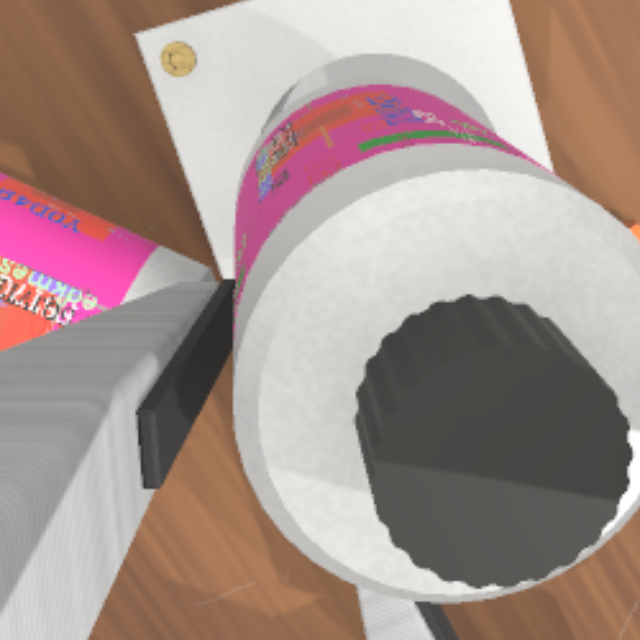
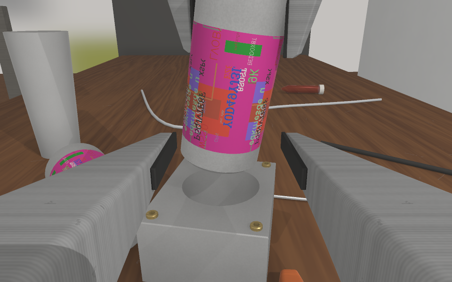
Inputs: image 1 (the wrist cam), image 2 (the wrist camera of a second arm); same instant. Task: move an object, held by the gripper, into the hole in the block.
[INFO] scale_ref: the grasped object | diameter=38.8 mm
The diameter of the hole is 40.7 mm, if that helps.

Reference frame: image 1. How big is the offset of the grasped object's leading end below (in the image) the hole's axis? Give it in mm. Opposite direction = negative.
0.8
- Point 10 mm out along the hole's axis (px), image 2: (220, 167)
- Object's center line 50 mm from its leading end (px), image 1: (420, 308)
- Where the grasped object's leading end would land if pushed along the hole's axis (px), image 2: (219, 184)
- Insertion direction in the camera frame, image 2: [0.00, 0.93, 0.36]
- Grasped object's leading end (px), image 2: (218, 155)
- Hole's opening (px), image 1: (379, 182)
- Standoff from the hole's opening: 16.9 mm
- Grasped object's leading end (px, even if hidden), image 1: (369, 210)
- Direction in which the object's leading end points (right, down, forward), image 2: [-0.15, 0.90, 0.42]
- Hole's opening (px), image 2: (220, 184)
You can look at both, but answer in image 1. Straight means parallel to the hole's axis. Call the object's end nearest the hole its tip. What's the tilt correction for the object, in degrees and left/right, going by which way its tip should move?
10° right
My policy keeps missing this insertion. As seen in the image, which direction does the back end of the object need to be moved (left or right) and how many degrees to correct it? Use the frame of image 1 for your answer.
Left, 10 degrees
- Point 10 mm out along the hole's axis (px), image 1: (375, 194)
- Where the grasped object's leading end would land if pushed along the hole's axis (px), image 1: (375, 187)
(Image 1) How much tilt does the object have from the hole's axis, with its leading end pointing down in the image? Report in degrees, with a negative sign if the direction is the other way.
0
